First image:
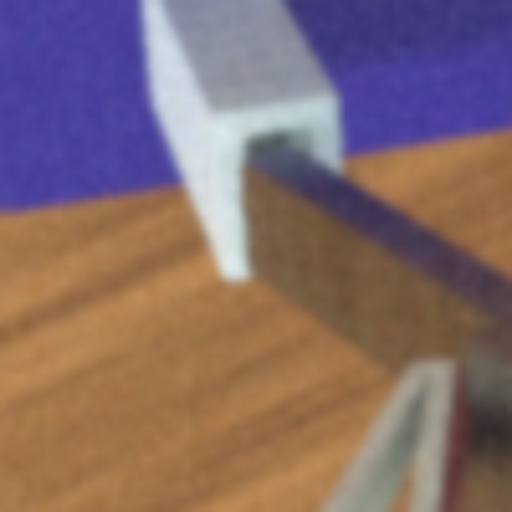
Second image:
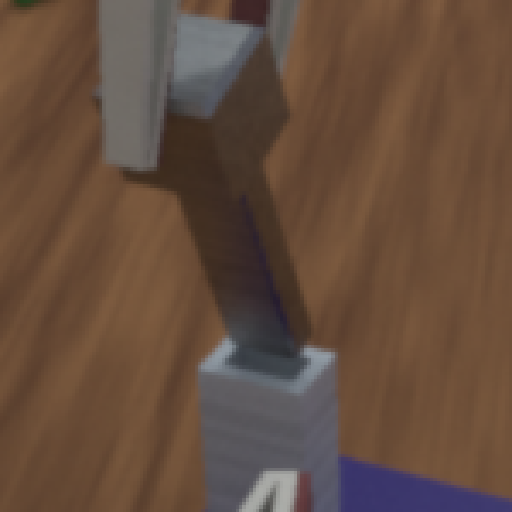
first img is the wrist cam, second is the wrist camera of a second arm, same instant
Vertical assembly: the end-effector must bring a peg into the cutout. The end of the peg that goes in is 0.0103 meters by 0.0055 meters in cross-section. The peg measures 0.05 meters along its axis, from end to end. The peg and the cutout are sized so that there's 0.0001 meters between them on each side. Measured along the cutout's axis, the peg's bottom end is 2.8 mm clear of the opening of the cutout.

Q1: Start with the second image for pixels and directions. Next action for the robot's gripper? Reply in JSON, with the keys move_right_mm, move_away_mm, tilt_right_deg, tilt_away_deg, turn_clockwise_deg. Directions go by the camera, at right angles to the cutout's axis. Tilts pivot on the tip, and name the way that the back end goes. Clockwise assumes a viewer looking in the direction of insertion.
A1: {"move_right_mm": -0.7, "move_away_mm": -1.4, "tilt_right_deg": 10, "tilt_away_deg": 18, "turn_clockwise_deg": -1}
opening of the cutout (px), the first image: [281, 188]
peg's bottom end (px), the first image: [269, 208]
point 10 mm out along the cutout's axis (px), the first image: [309, 245]
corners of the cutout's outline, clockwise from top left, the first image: [241, 136], [312, 124], [320, 239], [251, 252]
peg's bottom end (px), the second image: [271, 336]
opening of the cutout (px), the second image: [267, 361]
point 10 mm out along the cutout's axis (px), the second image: [264, 295]
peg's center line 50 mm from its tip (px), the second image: [178, 55]
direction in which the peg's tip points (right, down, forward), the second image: [0.13, 0.67, 0.73]
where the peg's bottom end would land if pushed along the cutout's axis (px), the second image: [272, 354]
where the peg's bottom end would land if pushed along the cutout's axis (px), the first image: [262, 192]
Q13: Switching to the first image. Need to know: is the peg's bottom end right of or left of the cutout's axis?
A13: left
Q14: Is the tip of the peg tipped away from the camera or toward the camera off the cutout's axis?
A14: toward
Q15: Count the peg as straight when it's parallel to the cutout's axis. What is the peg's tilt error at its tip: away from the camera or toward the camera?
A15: The tip is off by 7.2° toward the camera.
